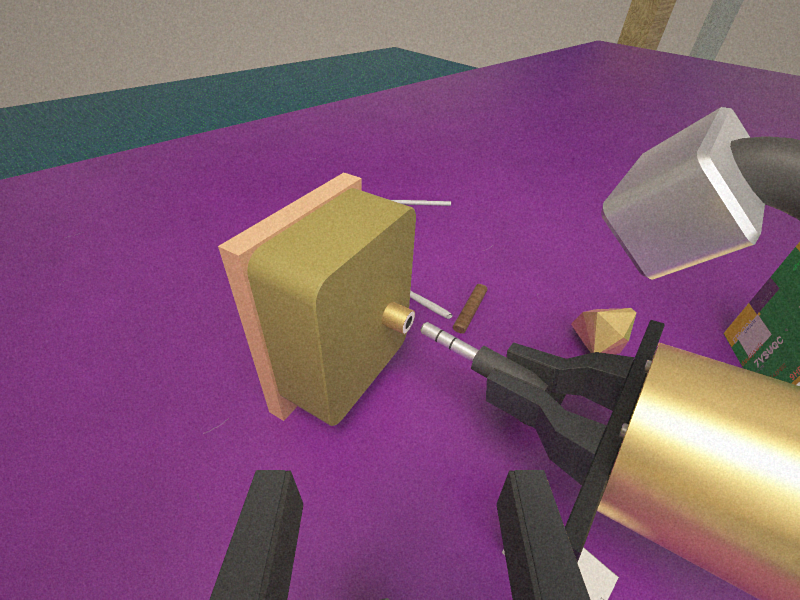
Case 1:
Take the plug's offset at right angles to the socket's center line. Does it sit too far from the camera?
No.
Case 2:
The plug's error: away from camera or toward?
Toward the camera.
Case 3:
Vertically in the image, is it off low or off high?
High
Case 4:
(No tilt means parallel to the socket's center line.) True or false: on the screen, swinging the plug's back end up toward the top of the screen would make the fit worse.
False
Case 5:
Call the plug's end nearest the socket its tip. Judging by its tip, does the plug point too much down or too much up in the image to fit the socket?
up
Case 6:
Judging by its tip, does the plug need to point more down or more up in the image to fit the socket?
down
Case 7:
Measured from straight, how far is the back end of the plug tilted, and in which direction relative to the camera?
4°, toward the camera
